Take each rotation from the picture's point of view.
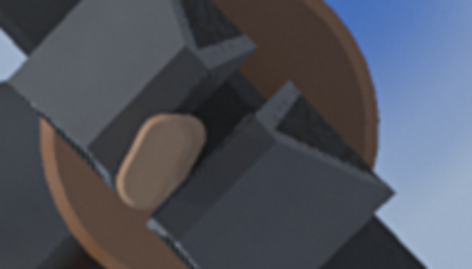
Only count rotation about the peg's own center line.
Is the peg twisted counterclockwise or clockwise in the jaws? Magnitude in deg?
17° counterclockwise
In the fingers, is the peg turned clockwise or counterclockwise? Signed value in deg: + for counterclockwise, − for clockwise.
17
